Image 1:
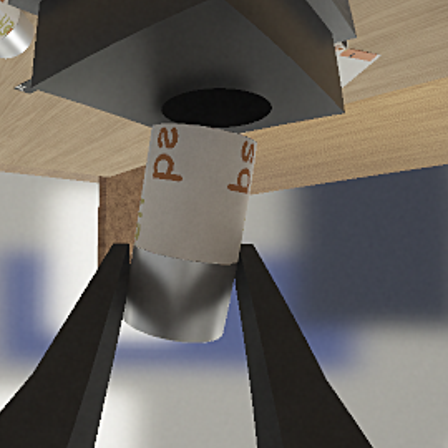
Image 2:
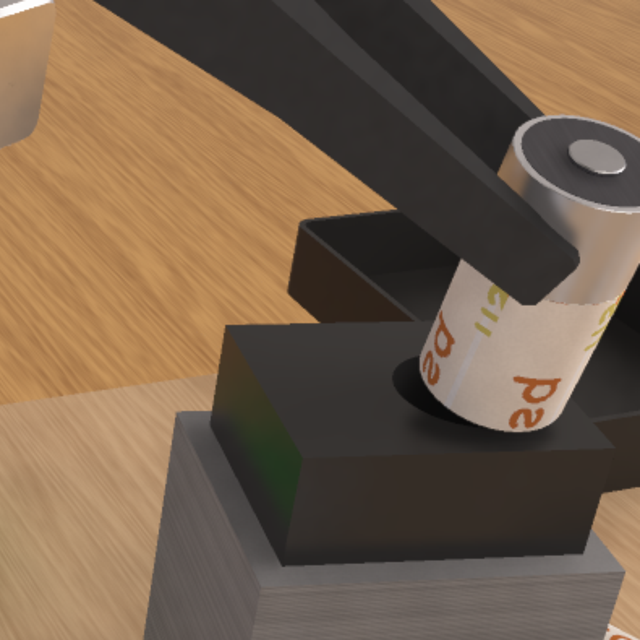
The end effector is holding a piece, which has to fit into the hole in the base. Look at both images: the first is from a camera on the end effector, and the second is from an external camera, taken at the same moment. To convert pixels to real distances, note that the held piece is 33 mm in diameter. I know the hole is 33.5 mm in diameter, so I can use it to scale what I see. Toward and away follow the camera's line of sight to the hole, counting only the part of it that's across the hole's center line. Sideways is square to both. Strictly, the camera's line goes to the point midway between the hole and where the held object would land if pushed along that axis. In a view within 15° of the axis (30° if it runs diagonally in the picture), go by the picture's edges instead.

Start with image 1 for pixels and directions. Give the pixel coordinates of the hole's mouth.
(216, 110)

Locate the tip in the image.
(204, 134)

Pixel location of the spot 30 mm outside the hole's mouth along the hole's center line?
(219, 209)

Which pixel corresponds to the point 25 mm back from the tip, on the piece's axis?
(192, 213)

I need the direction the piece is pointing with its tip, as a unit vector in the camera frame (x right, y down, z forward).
[0.15, -0.98, -0.11]

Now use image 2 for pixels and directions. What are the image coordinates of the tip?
(490, 381)

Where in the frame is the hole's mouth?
(465, 389)

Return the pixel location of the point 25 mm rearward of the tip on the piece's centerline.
(530, 297)

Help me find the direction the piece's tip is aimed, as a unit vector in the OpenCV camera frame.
[-0.12, 0.72, 0.68]

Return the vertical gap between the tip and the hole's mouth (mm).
5.9

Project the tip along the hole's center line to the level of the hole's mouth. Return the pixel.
(485, 403)

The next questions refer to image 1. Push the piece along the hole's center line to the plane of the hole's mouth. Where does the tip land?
(203, 116)

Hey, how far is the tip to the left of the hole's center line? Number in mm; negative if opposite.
4.0

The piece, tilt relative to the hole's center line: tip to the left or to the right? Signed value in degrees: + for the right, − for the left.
10

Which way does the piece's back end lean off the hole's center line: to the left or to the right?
left

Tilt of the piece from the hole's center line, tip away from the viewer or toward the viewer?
toward

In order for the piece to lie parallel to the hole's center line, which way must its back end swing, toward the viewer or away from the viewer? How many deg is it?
9° toward

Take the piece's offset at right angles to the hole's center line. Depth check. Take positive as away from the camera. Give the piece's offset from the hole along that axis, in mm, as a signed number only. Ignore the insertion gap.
+5.2

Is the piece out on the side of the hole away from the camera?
Yes
